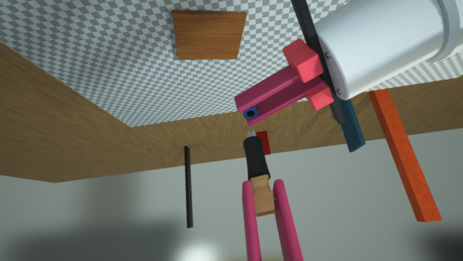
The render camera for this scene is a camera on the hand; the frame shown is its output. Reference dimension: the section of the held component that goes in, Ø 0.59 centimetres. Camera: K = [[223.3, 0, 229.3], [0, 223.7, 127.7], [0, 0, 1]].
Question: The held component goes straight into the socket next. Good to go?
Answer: Not yet. Tilt the held component's tail end 3 deg towards the camera, pivoting on its tip. Move the held component 2.1 mm right and 2.0 mm towards the camera. Then push it straight in.
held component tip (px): (251, 132)
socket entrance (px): (250, 113)
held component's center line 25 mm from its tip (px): (255, 159)
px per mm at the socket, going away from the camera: 1.0
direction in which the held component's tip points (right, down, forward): [-0.06, -0.70, 0.71]
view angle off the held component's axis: 47 deg
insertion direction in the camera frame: [-0.04, -0.67, 0.75]
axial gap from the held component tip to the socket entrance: 20.0 mm
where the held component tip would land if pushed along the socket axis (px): (248, 116)
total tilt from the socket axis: 3 deg
